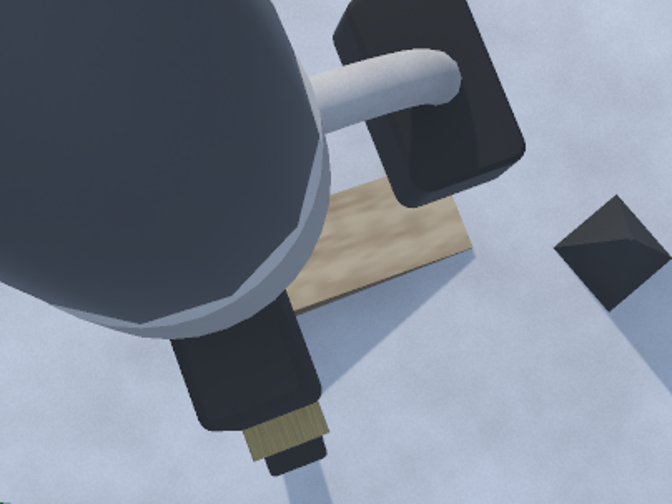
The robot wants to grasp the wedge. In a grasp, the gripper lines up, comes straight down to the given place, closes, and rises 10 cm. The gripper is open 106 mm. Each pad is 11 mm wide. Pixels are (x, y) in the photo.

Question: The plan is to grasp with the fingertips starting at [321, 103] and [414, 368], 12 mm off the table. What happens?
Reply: It's held firmly, and lifts cleanly.
